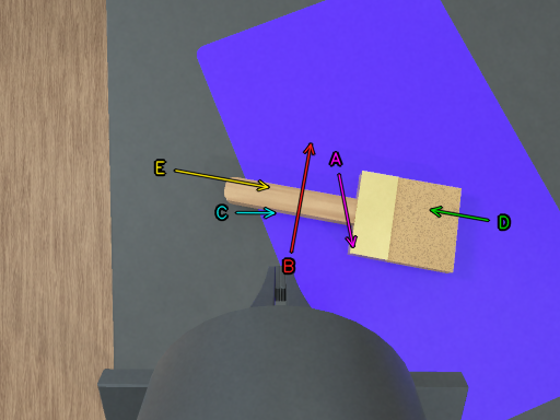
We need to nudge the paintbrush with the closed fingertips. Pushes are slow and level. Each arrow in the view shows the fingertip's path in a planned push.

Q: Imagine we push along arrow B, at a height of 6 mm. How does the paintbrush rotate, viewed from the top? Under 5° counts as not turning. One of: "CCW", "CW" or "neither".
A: CW
